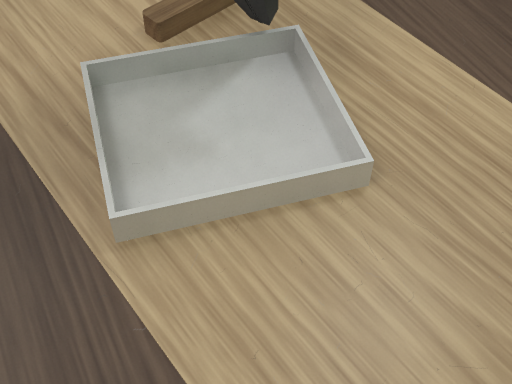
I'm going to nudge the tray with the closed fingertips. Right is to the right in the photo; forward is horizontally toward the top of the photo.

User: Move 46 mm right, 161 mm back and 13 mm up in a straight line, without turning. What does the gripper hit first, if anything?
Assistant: Nothing
